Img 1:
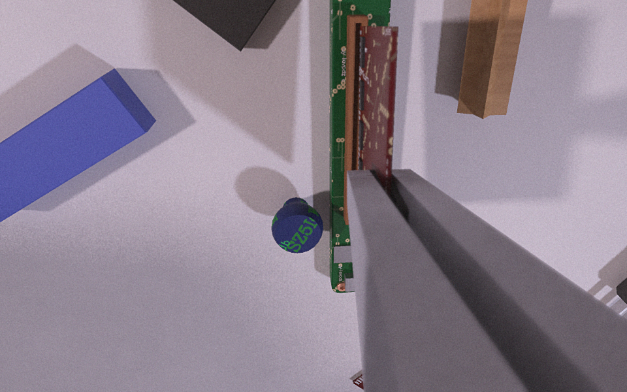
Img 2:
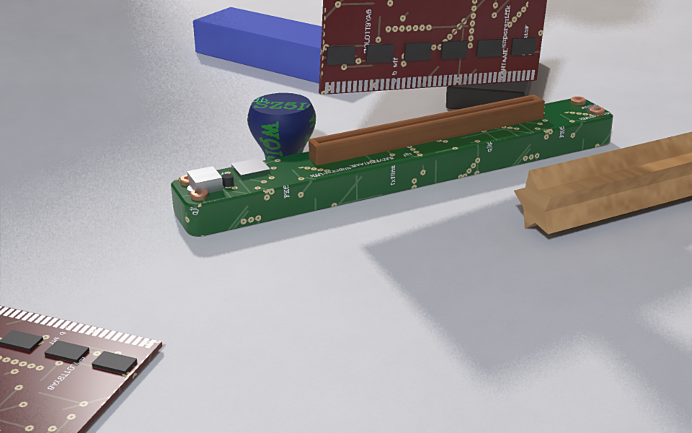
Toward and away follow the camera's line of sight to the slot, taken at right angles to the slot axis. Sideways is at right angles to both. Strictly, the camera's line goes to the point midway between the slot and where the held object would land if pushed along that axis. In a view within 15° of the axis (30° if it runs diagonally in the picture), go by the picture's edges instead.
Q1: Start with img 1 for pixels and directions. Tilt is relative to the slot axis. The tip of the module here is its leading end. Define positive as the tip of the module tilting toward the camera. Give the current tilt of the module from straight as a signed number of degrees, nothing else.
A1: -7.4
